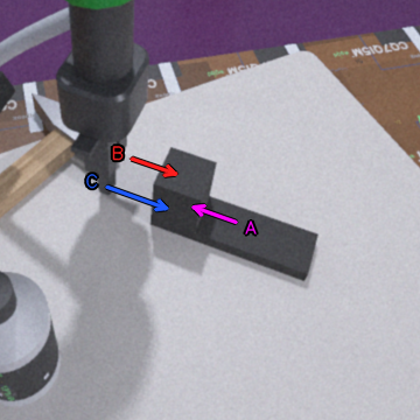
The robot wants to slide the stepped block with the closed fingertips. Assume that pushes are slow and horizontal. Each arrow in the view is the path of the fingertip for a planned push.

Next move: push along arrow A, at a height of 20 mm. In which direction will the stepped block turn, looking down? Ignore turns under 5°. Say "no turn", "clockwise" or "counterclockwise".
no turn

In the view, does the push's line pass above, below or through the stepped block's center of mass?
Through it

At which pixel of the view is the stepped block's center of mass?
(207, 209)

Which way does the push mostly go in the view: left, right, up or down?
left

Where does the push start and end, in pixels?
From (235, 222) to (194, 207)
